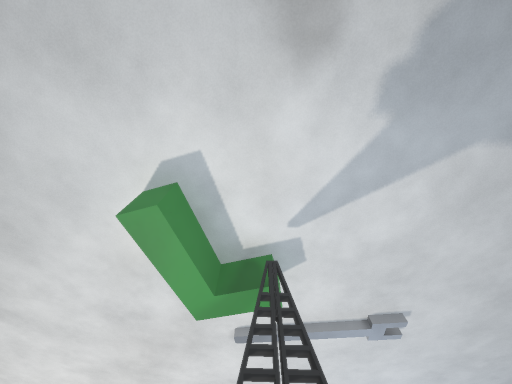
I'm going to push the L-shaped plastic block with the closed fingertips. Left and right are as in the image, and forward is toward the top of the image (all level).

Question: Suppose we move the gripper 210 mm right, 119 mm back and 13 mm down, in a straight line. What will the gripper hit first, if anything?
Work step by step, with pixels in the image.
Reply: Path of the gripper's tip: (271, 262) to (455, 330)
Height above the table: 25 mm to 12 mm
Nothing is in the way.
Answer: Nothing

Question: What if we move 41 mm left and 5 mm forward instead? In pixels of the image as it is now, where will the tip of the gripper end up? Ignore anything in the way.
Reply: (216, 258)

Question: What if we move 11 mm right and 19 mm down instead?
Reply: (283, 245)

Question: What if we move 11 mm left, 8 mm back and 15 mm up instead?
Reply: (257, 288)

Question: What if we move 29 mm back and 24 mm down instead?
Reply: (268, 264)
